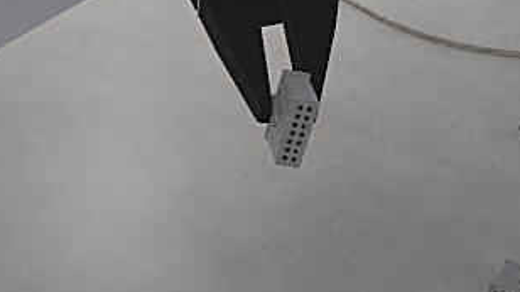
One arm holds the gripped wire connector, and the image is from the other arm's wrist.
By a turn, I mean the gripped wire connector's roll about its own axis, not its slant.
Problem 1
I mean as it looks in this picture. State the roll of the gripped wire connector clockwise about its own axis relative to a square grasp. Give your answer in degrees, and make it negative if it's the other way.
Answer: 10.1
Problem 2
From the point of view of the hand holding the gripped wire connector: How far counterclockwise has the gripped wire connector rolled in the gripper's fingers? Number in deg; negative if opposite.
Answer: 10.1
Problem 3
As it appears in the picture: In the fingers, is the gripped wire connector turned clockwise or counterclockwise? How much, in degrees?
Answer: Clockwise, 10.1 degrees
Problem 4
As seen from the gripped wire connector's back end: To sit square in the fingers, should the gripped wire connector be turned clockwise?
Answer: Yes
